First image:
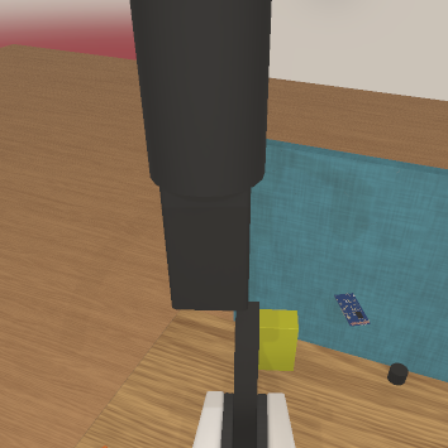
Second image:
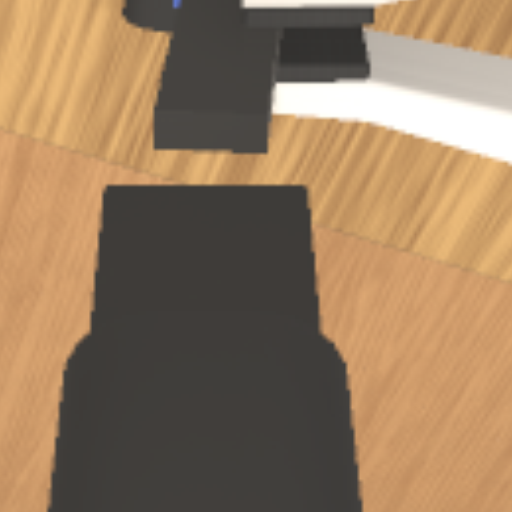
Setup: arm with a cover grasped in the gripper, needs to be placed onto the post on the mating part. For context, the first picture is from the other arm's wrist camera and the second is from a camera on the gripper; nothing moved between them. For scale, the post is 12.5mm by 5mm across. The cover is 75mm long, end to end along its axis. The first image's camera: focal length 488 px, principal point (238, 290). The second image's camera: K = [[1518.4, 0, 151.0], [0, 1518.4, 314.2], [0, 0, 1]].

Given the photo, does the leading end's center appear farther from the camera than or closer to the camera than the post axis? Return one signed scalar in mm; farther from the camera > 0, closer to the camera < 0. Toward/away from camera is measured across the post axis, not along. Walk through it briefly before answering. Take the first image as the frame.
The first image: leading end at (213, 276), post at (247, 317)
The second image: leading end at (205, 237), post at (210, 132)
Let g be the gap along the axis, d the offset away from the first image's camera, and s the offset to the right in the first image
s ≈ -6.9 mm
In the first image it looks 8.0 mm out along the axis: 0.81 g + 0.58 d + 0.02 s = 8.0
In the second image it looks 1.5 mm across the axis (right is positive): -0.98 d - 0.19 s = 1.5
Solving: g = 10.2 mm, d = -0.2 mm
=> -0.2
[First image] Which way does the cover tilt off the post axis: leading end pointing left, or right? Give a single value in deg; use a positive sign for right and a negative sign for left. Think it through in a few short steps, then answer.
Leading end at (213, 276)
30 mm back along its center line: (208, 127)
If it were straight, that would be at (210, 121)
The difference has a component of 1.6 px left
At about 6.11 px/mm, that's 1.6 / 6.11 = 0.3 mm
Its rear end leans asin(0.3 / 30) = 1° that way, so its leading end points right
=> 1
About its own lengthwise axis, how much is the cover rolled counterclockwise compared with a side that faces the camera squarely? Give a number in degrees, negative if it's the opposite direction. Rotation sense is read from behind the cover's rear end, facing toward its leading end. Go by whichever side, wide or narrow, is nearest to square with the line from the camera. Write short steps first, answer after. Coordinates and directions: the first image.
Across its leading end, its midline runs from (178, 275) to (249, 277)
Square to the camera, that would run from (178, 277) to (248, 275)
So it's rolled about 5° clockwise
=> -5
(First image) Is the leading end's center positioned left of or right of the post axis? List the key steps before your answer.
Leading end at (213, 276), post at (247, 317)
Gap along the axis ≈ 10.2 mm
Pushed straight on, it lands at (214, 318)
Its miss has a component of 33.0 px left
Scale that way ≈ 4.75 px/mm
Offset = 33.0 / 4.75 = 6.9 mm
=> left
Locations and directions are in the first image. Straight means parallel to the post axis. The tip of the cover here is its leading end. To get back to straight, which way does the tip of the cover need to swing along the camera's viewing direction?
Toward the camera
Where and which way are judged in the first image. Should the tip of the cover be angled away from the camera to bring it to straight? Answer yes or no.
no
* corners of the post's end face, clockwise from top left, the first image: (236, 300), (259, 301), (259, 336), (234, 335)
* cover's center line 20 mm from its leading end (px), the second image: (205, 357)
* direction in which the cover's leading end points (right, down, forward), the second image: [0.03, -0.62, 0.78]
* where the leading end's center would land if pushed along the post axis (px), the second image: (214, 185)
